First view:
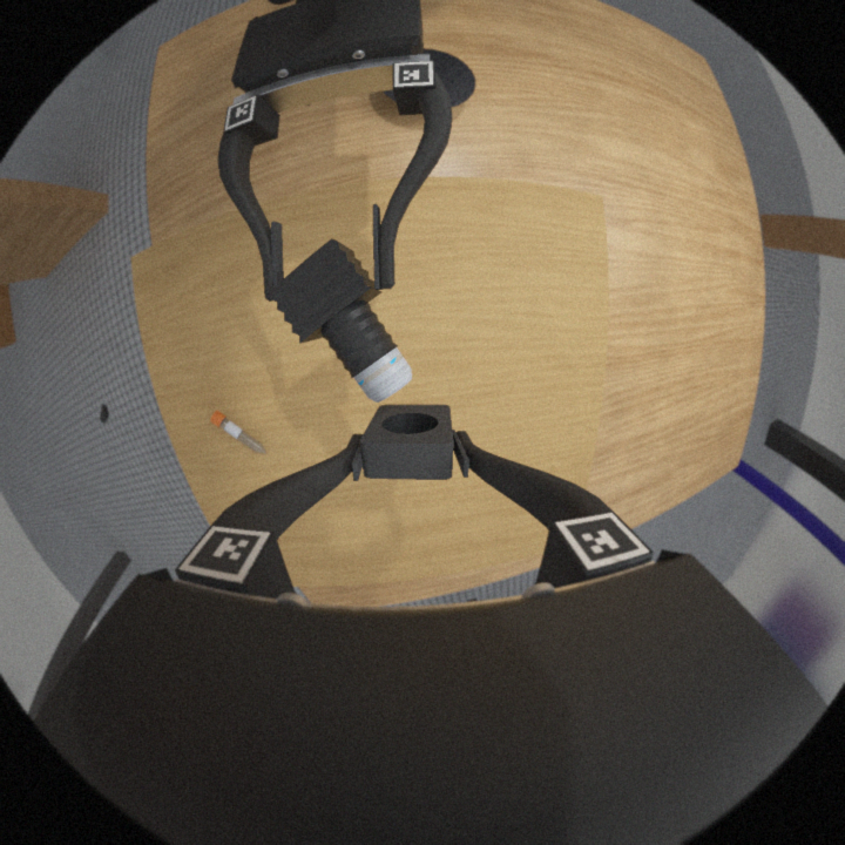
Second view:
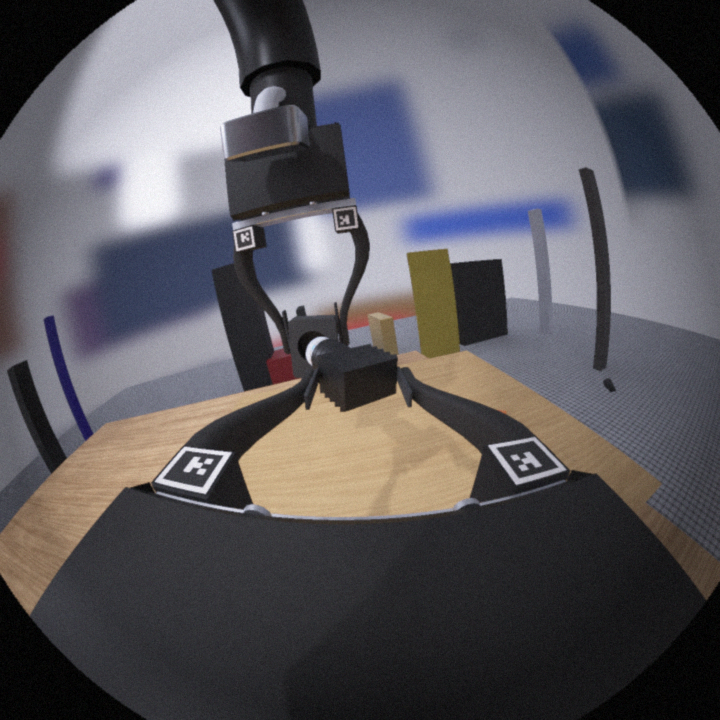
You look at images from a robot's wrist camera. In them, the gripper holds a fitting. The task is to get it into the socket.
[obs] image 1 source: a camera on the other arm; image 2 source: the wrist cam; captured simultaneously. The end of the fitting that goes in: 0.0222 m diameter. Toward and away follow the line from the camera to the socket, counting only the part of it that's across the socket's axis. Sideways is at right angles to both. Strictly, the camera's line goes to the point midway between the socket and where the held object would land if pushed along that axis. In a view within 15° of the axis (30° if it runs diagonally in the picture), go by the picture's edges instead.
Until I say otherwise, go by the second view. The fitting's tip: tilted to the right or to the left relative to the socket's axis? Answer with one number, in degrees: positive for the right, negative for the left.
-29.0
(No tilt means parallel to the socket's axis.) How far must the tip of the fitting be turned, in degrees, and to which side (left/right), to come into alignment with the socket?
29.0 degrees, right
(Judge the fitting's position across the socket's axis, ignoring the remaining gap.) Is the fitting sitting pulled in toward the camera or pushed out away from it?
Pulled in toward the camera, 4.3 mm.
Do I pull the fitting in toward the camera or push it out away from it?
Push it out away from the camera, 4.3 mm.
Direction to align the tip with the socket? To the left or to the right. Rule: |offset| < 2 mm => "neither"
left
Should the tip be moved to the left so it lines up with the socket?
yes
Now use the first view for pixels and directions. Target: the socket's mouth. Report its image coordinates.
(410, 422)
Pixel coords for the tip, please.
(394, 389)
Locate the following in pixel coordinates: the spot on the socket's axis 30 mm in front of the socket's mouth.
(408, 355)
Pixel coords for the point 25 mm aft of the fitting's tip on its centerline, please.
(360, 341)
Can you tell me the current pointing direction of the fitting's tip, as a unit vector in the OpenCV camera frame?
[0.55, 0.80, 0.25]
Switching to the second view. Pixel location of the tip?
(318, 350)
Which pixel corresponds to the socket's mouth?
(313, 346)
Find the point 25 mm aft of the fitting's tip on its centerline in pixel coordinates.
(335, 361)
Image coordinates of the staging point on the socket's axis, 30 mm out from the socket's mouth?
(306, 359)
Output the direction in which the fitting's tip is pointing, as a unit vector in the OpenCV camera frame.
[-0.56, -0.28, 0.78]
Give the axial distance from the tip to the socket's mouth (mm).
15.5 mm
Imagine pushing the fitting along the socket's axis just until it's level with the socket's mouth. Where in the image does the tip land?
(321, 344)
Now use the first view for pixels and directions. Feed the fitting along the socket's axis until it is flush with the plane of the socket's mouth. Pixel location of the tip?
(395, 423)
